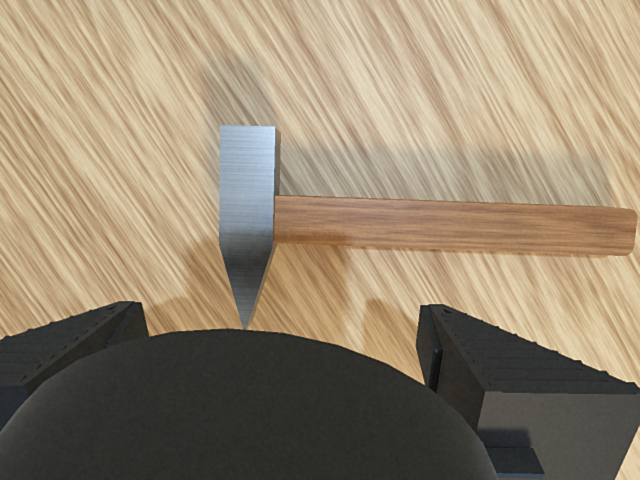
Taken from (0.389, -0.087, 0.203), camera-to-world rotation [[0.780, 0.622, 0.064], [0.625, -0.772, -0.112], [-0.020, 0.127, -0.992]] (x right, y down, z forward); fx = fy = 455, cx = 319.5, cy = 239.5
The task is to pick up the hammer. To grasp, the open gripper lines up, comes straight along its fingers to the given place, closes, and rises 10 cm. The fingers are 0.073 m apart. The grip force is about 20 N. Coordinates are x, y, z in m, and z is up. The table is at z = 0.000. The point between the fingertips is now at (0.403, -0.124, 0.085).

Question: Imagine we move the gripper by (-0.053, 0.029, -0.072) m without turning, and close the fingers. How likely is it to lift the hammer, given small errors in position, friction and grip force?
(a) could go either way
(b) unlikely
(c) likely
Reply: c

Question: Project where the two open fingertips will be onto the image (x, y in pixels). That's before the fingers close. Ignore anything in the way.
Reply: (153, 136) and (330, 137)

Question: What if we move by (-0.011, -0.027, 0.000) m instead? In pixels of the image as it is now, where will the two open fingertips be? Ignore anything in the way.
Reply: (58, 371) and (322, 375)

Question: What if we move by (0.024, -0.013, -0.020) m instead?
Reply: (207, 379) and (436, 382)
